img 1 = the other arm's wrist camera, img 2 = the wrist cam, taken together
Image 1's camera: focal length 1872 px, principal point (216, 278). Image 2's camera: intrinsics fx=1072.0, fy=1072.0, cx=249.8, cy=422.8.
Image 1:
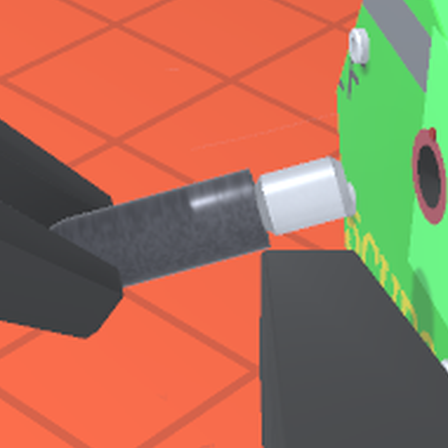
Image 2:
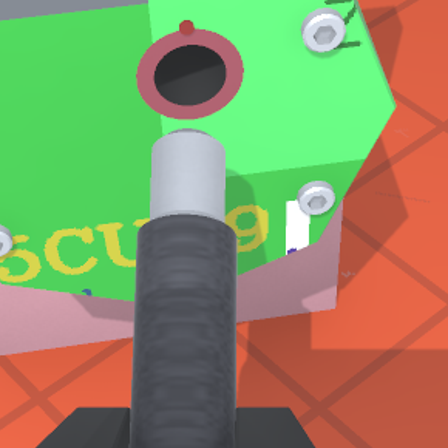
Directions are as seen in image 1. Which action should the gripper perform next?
Swing the held plug's back end 8.1° toward the top of the picture and 17.4° toward the viewer, pivoting on its tip. Shift the held plug 0.5 mm toward the bottom of the picture and 2.0 mm toward the viewer. Then guide it straight in.
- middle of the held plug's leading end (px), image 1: (347, 183)
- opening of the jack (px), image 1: (429, 176)
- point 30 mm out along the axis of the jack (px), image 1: (242, 200)
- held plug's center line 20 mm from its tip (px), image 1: (222, 218)
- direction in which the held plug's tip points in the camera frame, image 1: [0.96, -0.26, -0.08]
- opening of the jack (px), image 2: (190, 76)
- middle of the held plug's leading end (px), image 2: (188, 142)
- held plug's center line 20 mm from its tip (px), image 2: (186, 281)
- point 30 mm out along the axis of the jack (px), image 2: (222, 231)
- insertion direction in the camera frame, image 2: [-0.16, -0.81, 0.56]
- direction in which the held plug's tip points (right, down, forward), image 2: [0.00, -0.95, 0.30]
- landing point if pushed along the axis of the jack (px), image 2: (176, 81)
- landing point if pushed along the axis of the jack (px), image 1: (424, 173)
